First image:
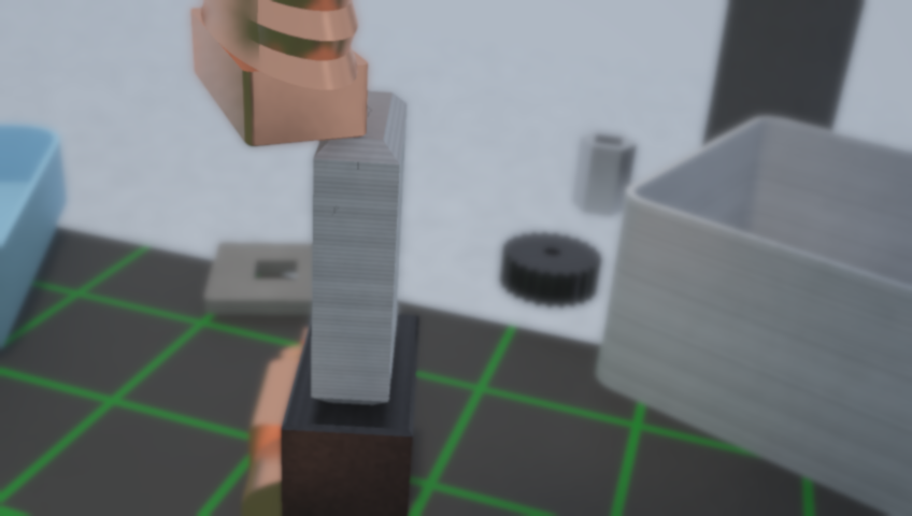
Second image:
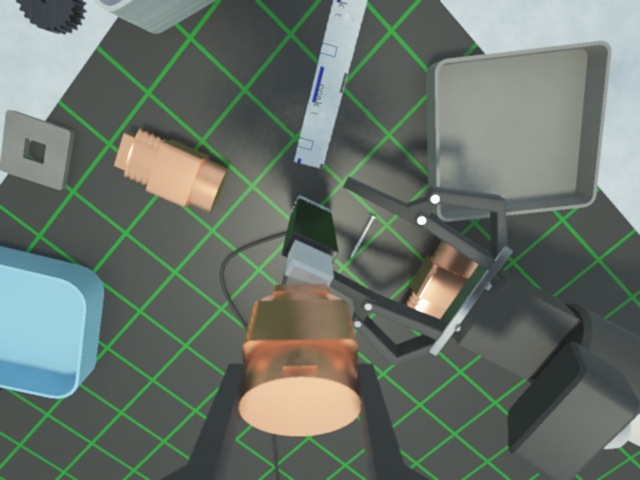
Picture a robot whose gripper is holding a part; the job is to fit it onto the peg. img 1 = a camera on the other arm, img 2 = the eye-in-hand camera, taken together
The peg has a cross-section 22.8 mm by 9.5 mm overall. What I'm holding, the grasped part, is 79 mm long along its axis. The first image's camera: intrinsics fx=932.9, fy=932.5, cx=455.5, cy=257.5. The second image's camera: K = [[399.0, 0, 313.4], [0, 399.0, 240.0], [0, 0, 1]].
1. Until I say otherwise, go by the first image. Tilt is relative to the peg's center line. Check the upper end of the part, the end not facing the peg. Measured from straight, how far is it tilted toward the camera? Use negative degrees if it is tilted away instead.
2°
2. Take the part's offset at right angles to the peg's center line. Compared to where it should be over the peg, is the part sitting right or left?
left
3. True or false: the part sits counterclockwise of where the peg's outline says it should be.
True.
